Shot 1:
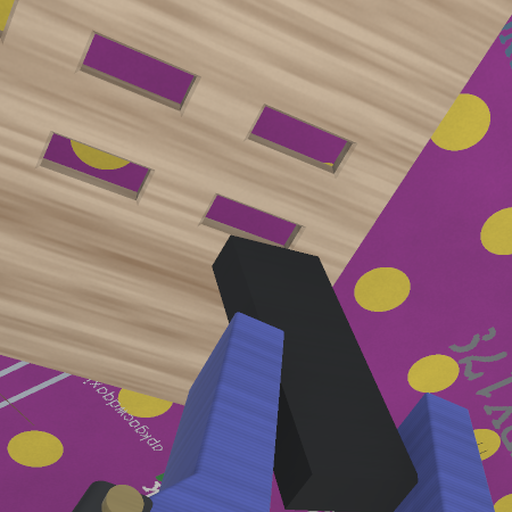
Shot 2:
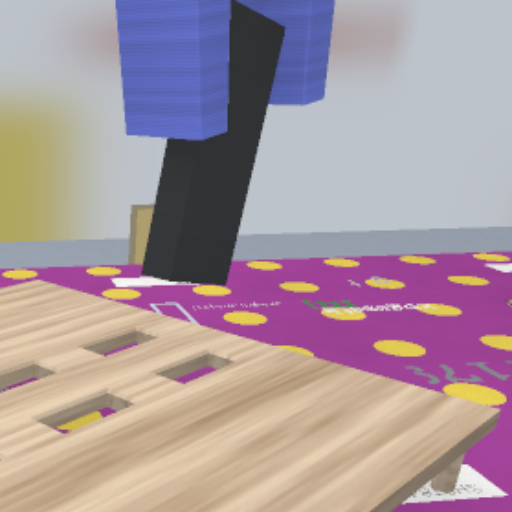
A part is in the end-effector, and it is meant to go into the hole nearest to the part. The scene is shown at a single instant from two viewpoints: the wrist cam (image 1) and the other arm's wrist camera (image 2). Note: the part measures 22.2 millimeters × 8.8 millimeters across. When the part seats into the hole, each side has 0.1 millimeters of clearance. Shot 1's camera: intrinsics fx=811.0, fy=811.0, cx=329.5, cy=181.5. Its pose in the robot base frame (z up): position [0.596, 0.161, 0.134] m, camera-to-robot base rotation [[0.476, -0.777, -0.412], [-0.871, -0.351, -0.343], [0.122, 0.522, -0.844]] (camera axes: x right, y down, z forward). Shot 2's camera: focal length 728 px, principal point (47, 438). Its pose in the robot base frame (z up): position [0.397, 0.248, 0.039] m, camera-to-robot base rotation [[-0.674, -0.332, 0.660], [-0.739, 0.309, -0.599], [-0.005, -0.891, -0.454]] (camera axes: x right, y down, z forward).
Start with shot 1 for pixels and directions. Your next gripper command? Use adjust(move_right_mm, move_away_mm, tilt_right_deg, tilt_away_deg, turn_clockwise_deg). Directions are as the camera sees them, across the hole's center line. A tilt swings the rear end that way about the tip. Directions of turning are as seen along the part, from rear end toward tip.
adjust(-2.6, 5.1, -11, -6, -2)
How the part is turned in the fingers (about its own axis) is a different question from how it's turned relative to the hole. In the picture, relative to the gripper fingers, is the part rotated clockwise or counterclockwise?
It's rotated clockwise.
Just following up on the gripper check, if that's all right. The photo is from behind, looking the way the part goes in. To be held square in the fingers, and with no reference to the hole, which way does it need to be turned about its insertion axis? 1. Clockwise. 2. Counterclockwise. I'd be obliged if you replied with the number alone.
2
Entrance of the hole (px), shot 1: (252, 227)
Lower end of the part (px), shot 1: (266, 261)
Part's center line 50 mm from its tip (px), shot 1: (340, 455)
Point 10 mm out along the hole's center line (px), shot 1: (253, 252)
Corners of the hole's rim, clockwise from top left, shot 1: (217, 196), (302, 228), (285, 256), (201, 225)
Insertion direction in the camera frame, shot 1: [-0.12, -0.52, 0.84]
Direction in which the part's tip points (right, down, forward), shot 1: [-0.31, -0.59, 0.75]
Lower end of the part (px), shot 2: (184, 280)
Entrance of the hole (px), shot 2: (196, 365)
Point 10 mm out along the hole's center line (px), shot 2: (200, 327)
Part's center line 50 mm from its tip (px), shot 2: (233, 53)
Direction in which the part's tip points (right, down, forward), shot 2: [-0.16, 0.94, 0.31]
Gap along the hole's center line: 20.6 mm
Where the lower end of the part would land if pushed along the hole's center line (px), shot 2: (177, 359)
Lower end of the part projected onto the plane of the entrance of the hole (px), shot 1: (261, 208)
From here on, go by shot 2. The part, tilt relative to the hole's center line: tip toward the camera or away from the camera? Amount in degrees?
Toward, 10°
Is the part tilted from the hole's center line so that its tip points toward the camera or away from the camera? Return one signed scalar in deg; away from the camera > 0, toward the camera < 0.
-10
